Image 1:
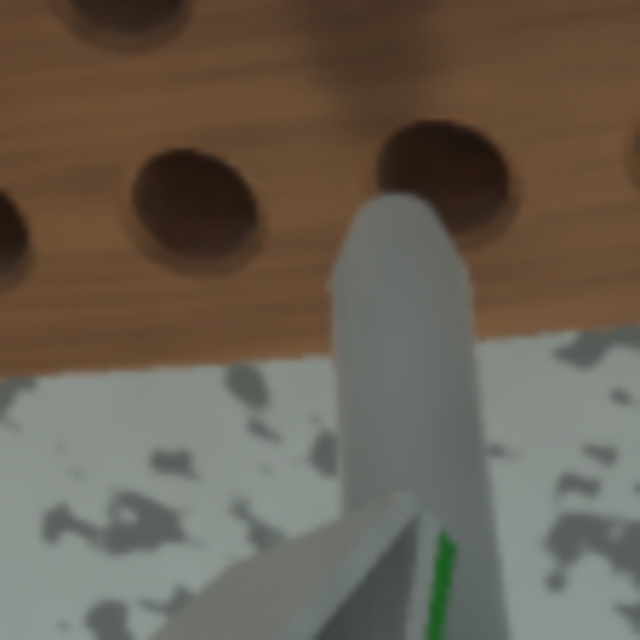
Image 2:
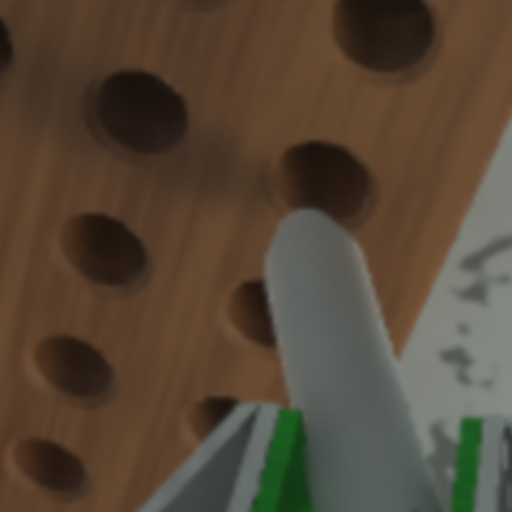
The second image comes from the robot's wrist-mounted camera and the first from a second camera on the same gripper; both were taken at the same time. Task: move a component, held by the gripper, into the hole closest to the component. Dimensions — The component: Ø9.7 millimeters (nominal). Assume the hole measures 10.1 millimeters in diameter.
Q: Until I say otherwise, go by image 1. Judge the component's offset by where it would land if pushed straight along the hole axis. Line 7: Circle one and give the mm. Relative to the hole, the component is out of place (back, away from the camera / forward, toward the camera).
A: Back, away from the camera, 1 mm
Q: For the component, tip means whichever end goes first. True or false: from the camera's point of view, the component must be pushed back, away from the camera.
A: False
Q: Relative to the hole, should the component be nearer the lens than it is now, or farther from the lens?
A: Nearer
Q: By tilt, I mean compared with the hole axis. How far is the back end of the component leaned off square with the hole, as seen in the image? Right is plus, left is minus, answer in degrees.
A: 14°
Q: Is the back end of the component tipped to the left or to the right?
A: right
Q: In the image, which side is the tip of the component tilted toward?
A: Left
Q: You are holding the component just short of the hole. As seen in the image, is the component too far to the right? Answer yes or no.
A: No
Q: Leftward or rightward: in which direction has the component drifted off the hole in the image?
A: Leftward
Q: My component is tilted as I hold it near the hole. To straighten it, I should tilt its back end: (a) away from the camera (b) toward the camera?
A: b
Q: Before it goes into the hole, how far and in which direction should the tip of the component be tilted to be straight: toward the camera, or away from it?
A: 11° away from the camera
